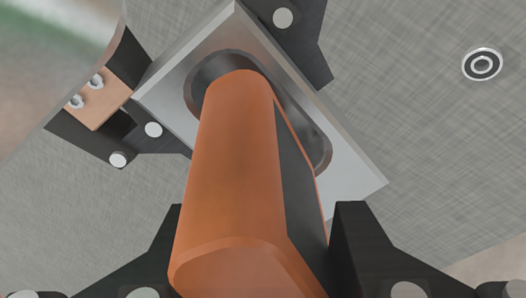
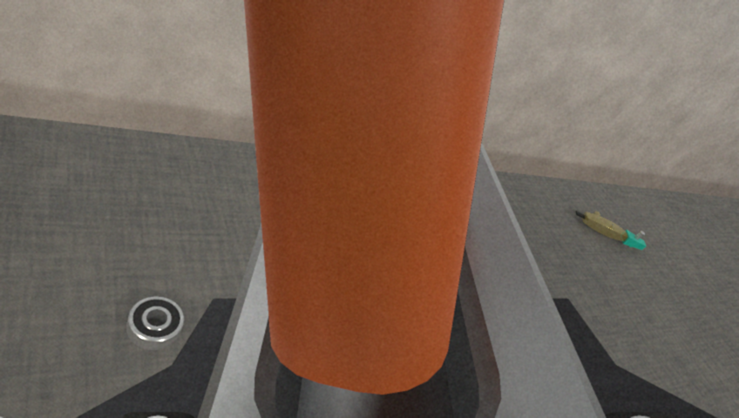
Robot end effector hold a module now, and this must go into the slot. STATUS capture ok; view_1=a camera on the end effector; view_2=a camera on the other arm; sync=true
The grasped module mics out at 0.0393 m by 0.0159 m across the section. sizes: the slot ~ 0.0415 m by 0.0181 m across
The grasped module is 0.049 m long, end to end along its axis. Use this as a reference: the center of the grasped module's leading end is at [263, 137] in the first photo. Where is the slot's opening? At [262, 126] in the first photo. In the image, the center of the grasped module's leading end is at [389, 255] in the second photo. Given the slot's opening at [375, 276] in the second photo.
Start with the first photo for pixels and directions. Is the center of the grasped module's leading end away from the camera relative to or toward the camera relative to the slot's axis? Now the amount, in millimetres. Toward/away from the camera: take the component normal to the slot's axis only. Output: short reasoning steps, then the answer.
The first photo: leading end at [263, 137], slot at [262, 126]
The second photo: leading end at [389, 255], slot at [375, 276]
Let g be the gap along the axis, d the offset away from the first photo's camera, and s the offset to the right in the first photo
s ≈ -0.1 mm
In the first photo it looks 2.8 mm out along the axis: 0.51 g + 0.86 d = 2.8
In the second photo it looks 2.3 mm out along the axis: 0.78 g + 0.51 d + 0.36 s = 2.3
Solving: g = 1.4 mm, d = 2.4 mm
=> away, 2.4 mm
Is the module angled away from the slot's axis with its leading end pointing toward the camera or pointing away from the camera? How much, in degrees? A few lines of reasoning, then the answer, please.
Leading end at [263, 137]
30 mm back along its center line: [267, 227]
If it were straight, that would be at [271, 223]
The difference has a component of 3.9 px away from the camera
At about 3.84 px/mm, that's 3.9 / 3.84 = 1.0 mm
Its back end leans asin(1.0 / 30) = 2° that way, so its leading end points toward the camera
=> toward, 2°
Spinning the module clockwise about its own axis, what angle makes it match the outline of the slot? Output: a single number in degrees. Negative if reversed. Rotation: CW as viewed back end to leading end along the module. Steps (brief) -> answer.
Across its leading end, its midline runs from [238, 148] to [288, 126]
Matched to the slot, that would run from [242, 152] to [285, 122]
So it's rolled about 14° clockwise
=> -14
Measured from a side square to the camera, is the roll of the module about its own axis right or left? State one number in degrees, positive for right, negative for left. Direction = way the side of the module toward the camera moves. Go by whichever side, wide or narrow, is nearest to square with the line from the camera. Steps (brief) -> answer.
Across its leading end, its midline runs from [238, 148] to [288, 126]
Square to the camera, that would run from [235, 139] to [291, 136]
So it's rolled about 24° left
=> -24
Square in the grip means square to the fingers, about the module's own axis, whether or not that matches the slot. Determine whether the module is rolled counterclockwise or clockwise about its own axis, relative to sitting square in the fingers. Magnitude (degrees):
counterclockwise, 26°
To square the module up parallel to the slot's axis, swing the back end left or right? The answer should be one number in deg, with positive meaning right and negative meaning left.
1
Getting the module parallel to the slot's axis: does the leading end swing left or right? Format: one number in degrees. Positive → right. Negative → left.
-1
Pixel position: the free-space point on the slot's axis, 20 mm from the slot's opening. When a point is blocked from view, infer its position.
[267, 175]
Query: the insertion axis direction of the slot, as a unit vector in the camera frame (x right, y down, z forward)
[-0.05, -0.55, 0.83]
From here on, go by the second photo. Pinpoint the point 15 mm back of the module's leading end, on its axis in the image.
[398, 129]
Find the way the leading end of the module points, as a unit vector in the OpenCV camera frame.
[-0.04, 0.86, 0.51]
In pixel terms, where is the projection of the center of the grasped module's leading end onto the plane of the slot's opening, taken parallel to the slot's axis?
[389, 265]
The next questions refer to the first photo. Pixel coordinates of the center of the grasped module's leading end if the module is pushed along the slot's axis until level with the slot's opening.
[262, 134]
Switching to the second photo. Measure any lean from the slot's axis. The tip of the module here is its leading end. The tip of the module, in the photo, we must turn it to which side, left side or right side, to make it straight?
right
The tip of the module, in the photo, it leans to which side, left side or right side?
left
